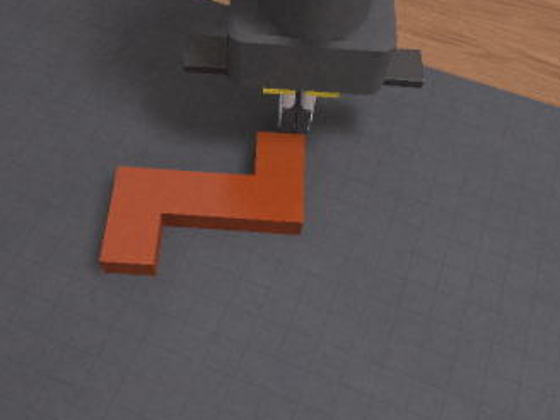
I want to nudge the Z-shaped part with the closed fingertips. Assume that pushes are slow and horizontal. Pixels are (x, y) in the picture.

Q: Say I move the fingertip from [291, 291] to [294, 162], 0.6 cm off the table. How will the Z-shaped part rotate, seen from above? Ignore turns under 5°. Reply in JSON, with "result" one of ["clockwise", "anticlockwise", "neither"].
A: {"result": "anticlockwise"}
